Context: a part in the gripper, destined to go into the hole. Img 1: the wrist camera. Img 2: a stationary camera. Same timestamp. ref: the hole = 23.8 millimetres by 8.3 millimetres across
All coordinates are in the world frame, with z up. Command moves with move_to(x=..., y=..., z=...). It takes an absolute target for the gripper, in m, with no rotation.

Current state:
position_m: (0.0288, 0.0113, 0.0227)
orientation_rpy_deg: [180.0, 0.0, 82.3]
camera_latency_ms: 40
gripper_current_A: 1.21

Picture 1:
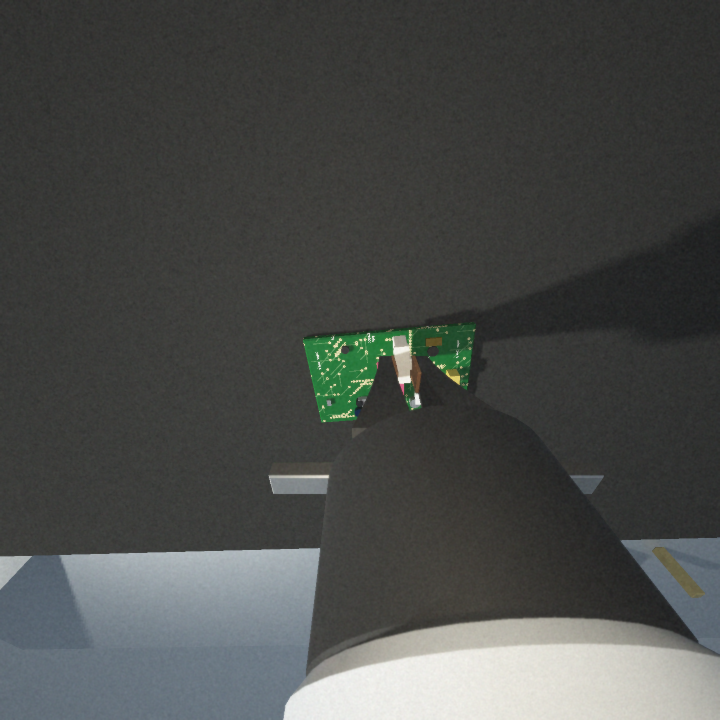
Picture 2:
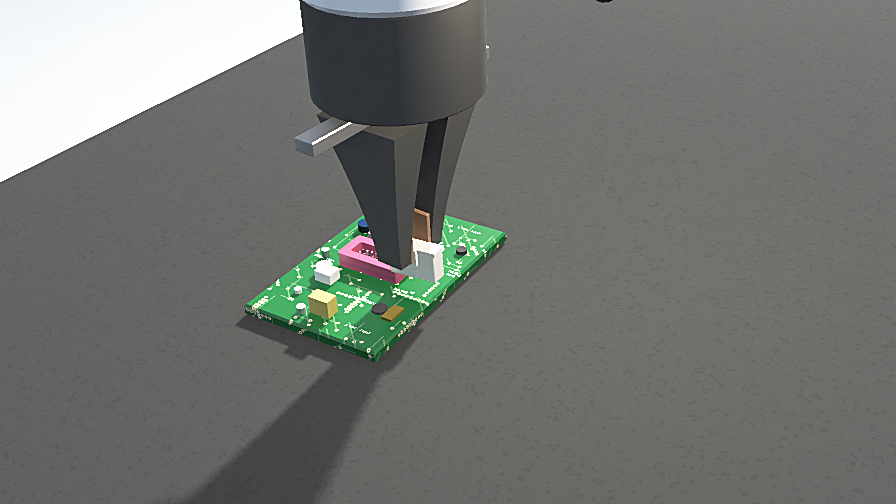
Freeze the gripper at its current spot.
move_to(x=0.0288, y=0.0113, z=0.0227)

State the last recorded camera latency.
40 ms

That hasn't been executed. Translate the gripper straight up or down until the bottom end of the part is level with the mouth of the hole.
move_to(x=0.0288, y=0.0113, z=0.0218)
